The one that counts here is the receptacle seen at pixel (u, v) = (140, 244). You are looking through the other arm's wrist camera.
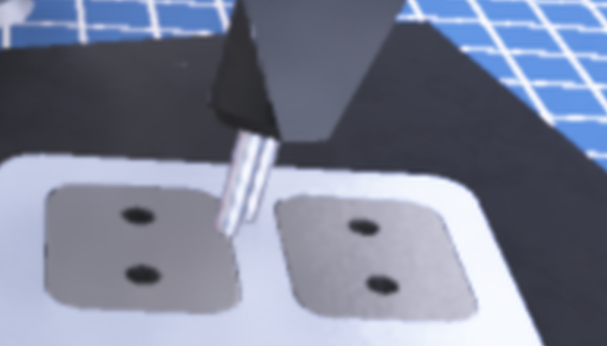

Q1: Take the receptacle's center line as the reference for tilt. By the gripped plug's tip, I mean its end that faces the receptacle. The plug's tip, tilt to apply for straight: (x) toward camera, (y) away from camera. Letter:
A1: y
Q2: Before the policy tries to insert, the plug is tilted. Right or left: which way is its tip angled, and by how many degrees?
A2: Left, 10 degrees
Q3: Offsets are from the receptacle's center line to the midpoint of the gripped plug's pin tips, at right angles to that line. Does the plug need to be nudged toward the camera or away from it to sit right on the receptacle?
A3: Toward it
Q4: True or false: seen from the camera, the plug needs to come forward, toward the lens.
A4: True
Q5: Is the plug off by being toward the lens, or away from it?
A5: Away from the lens, 2.0 mm.
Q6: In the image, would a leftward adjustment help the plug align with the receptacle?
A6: Yes
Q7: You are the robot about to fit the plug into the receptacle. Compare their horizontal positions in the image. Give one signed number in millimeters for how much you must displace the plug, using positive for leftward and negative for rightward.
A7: +15.7 mm
